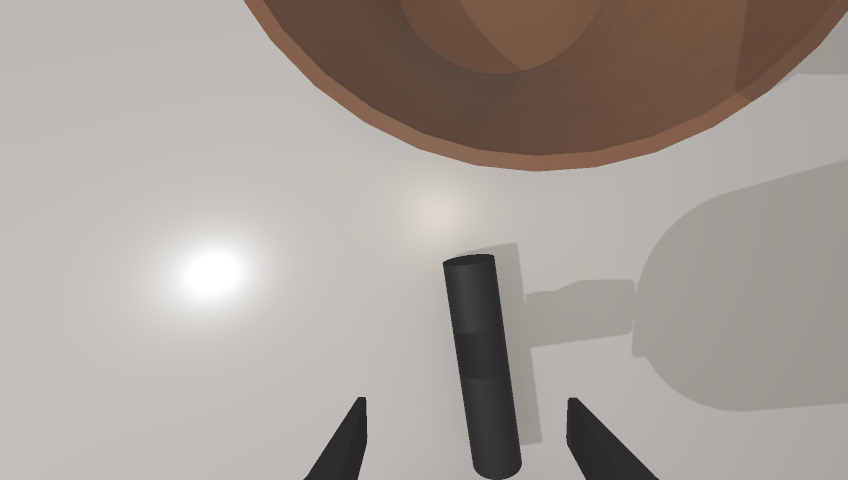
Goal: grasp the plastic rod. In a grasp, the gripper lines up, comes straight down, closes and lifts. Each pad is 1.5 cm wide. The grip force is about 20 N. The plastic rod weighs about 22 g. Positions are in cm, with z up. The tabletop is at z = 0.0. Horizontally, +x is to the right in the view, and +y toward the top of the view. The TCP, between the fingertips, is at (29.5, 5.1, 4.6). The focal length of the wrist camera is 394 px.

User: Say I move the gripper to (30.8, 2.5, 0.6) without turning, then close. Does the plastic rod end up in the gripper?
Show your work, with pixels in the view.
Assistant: Open fingertips: (414, 424) and (562, 424)
Their height above the table: 0.6 cm
Way in: clear.
The fingers overlap it by 1.3 cm from their tips.
Width at the pads: 2.1 cm
Once gripped, the pads press on it head-on.
Weight: about 22 g
Center of mass: (483, 364), 2.7 cm horizontally from the middle of where it's gripped
The pads can hold that.
Answer: Yes

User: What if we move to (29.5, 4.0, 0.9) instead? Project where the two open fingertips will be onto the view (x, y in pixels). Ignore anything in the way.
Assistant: (382, 390) and (533, 390)

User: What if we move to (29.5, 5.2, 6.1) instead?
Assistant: (357, 449) and (586, 451)

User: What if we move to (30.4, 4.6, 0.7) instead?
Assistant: (404, 374) and (555, 374)

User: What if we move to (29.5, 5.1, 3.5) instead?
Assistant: (372, 400) and (555, 400)
